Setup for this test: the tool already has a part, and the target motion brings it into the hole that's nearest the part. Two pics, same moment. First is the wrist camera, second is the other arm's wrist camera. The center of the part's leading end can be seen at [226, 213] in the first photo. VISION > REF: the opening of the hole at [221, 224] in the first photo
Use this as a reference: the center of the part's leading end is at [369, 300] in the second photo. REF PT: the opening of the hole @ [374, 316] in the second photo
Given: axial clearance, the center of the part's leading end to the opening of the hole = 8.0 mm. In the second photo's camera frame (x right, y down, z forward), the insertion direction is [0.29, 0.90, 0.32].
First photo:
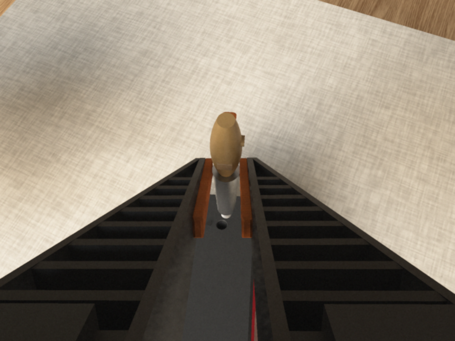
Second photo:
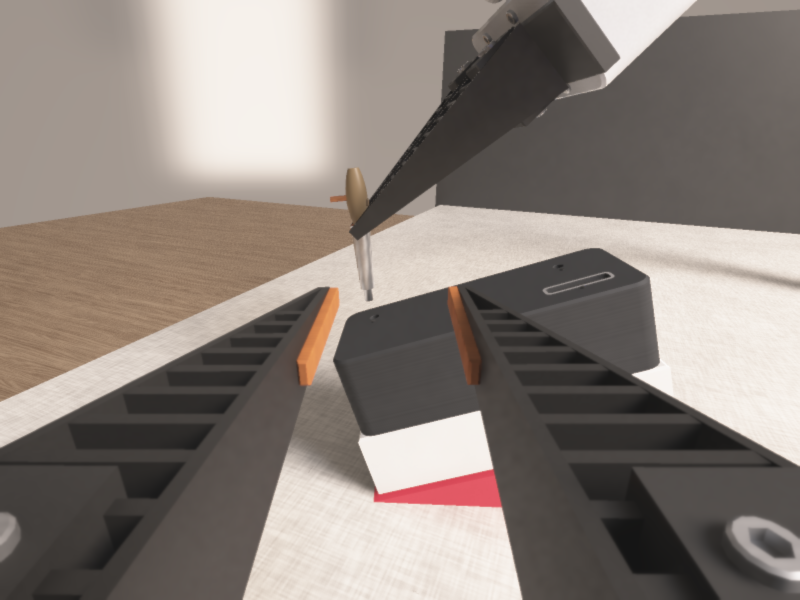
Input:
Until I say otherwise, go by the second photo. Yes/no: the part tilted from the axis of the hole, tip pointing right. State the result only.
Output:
No

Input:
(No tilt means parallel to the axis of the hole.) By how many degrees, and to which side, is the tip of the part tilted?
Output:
12° to the left
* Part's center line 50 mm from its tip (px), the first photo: [226, 140]

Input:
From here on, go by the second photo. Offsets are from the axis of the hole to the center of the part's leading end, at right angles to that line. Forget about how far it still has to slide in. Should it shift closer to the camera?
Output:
Yes

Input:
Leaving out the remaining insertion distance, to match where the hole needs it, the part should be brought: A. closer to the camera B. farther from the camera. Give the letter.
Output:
A
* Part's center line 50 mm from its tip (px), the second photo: [355, 189]
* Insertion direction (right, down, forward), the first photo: [0.01, 0.67, 0.75]
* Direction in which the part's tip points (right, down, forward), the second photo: [0.10, 0.95, 0.31]
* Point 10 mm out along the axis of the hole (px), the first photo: [221, 210]
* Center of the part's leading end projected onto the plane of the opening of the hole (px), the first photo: [226, 224]
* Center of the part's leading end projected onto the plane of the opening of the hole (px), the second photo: [374, 315]
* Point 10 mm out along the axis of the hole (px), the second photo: [367, 297]
